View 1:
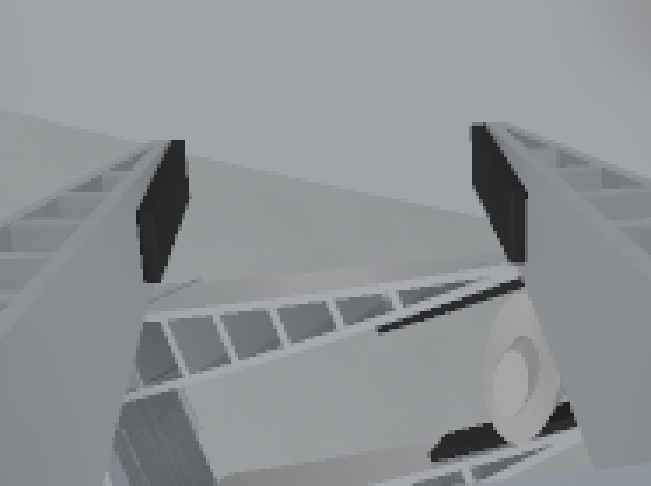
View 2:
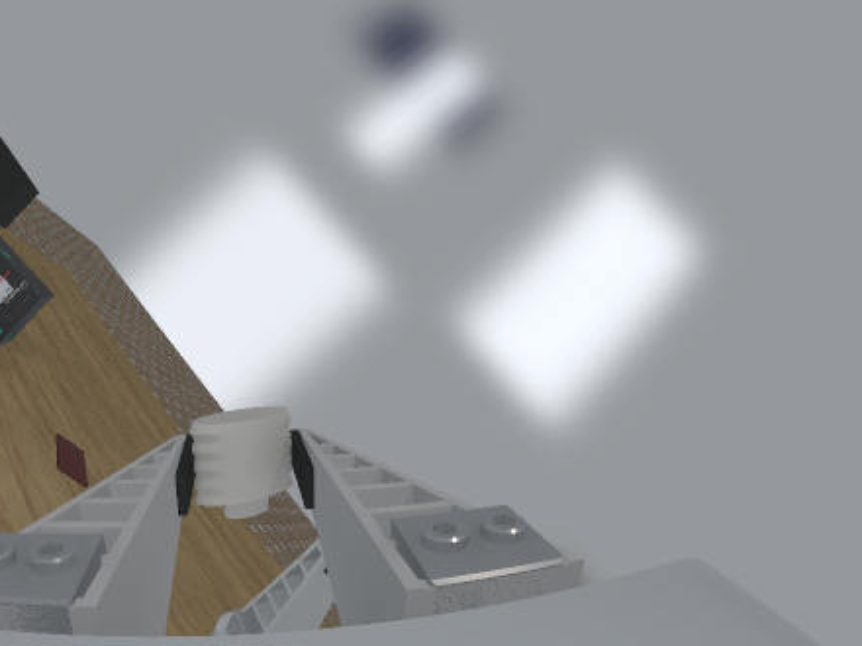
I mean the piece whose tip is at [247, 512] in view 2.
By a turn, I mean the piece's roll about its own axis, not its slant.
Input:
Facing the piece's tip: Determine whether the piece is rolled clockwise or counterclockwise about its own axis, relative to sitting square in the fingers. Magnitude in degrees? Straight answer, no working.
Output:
Clockwise, 27°

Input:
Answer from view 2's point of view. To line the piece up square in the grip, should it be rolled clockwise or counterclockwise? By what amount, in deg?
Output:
Clockwise, 27°
